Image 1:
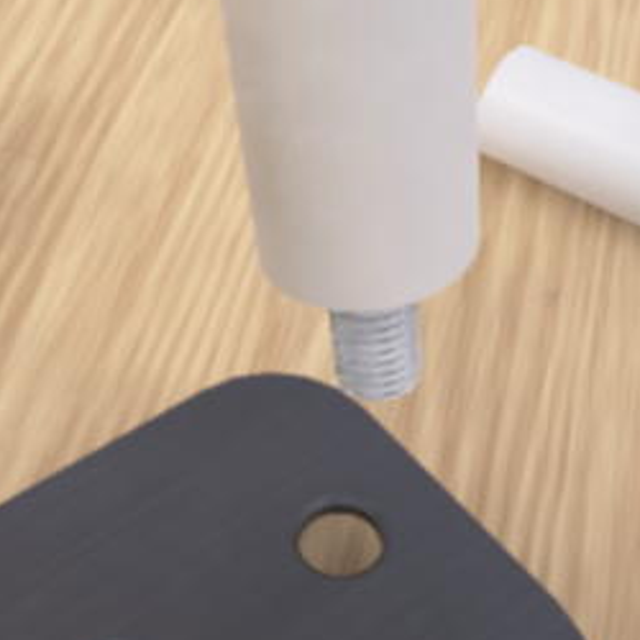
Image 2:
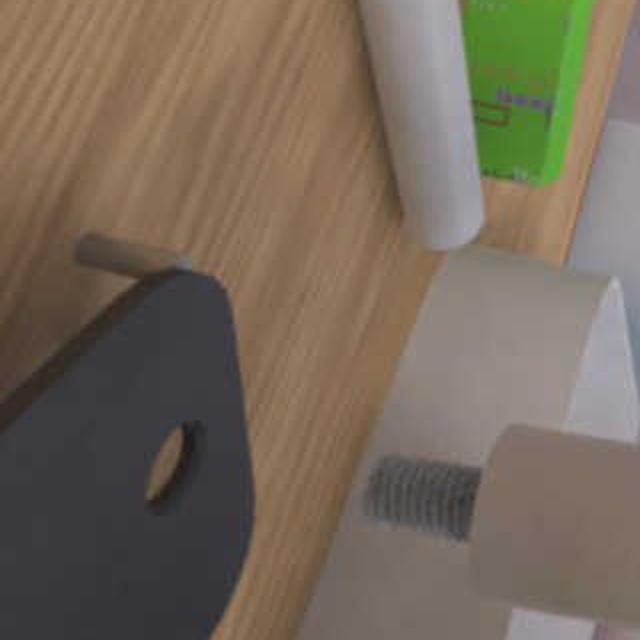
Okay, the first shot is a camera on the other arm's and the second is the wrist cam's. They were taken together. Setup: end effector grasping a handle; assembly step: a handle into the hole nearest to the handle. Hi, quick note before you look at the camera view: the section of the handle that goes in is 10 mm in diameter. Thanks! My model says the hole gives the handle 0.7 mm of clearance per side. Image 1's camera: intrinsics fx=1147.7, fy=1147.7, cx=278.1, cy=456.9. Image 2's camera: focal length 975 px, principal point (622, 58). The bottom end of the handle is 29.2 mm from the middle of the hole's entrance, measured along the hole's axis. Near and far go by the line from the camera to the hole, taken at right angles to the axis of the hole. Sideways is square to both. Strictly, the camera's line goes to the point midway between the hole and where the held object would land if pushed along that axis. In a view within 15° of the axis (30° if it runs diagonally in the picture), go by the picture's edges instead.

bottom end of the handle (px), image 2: (379, 487)
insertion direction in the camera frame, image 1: [0.02, 0.59, 0.81]
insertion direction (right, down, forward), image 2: [-0.97, -0.18, 0.18]
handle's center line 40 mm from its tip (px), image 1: (350, 49)
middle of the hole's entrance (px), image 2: (177, 467)
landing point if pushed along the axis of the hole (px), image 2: (199, 436)
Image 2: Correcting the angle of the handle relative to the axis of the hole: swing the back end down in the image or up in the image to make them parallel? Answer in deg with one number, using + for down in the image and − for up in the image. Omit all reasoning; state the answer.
5
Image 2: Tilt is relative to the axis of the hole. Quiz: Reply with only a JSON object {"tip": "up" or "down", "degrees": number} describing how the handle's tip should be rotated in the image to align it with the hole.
{"tip": "up", "degrees": 5}
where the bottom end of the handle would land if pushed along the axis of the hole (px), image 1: (367, 512)
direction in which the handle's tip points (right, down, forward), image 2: [-0.96, -0.04, 0.26]
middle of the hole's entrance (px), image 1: (340, 535)
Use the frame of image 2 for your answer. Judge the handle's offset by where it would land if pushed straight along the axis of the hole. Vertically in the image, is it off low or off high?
High
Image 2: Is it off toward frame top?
Yes
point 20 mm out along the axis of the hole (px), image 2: (302, 503)
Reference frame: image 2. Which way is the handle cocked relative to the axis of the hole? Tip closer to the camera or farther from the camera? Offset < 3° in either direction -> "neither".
farther
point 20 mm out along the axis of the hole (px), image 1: (344, 446)
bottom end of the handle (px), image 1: (378, 373)
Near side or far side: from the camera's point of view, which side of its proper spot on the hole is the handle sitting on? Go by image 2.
Far side
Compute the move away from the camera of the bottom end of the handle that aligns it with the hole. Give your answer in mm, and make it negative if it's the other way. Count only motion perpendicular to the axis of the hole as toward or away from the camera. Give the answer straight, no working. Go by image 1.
-3.9
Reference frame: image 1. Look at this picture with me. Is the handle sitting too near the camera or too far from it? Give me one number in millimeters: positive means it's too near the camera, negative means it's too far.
-3.9 mm
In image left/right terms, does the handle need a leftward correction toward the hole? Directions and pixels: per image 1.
Yes
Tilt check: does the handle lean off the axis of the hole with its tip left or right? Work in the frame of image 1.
right
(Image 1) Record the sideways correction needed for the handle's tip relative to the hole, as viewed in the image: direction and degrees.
Left, 7°
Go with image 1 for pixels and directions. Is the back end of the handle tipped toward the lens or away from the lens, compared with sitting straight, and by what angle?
Away from the lens, 6°
